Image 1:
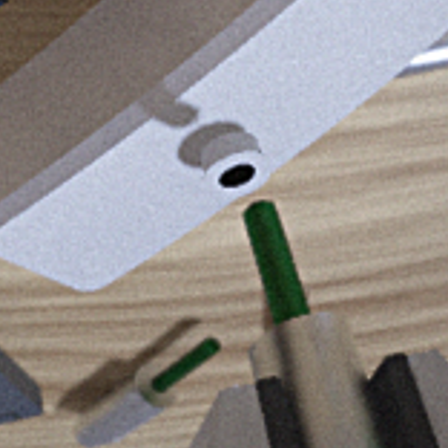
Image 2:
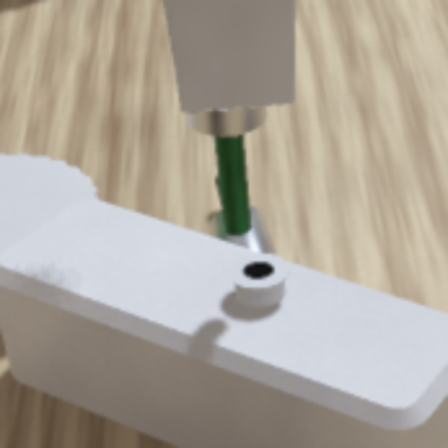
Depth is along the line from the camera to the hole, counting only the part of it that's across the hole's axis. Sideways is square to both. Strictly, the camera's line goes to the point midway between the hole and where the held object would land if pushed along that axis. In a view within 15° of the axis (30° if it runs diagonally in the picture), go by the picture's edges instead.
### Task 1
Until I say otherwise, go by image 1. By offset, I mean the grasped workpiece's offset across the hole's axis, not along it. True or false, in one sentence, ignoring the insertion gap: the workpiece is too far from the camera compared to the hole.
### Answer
False, it is not too far from the camera.

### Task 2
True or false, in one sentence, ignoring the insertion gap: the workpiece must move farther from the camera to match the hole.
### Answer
True, it must move farther from the camera.

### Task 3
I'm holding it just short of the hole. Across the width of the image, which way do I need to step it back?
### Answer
To the left.

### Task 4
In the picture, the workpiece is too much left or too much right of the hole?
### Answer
Too much right
